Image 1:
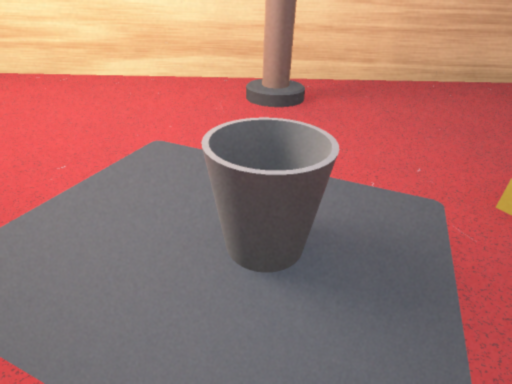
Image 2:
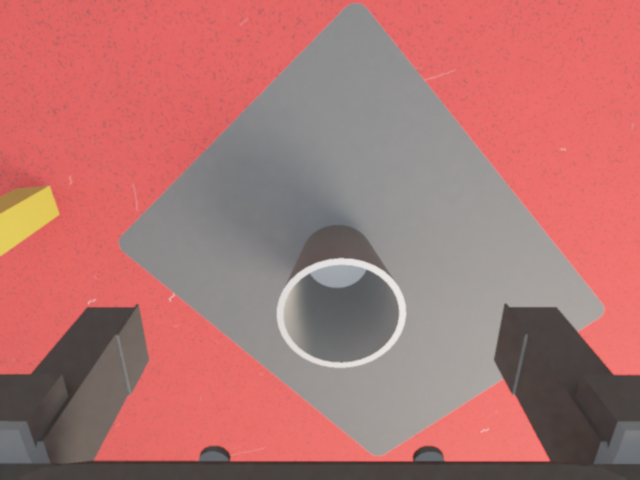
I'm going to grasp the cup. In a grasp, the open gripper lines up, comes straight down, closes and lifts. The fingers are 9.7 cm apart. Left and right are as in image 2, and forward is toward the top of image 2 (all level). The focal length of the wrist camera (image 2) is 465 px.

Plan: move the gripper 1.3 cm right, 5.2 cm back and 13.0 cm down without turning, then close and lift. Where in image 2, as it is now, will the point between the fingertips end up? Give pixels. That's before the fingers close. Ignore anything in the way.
(343, 273)

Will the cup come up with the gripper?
Yes.

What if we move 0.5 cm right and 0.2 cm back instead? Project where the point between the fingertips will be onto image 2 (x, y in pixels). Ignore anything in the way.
(339, 339)

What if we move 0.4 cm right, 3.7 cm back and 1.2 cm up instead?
(335, 463)

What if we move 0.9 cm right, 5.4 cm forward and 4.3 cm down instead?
(349, 106)

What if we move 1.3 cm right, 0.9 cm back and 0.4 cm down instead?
(364, 349)

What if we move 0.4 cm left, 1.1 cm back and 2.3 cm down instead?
(309, 318)

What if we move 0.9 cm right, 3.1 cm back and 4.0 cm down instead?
(344, 337)

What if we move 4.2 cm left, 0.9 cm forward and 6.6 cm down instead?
(214, 214)

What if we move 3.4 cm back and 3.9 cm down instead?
(321, 346)
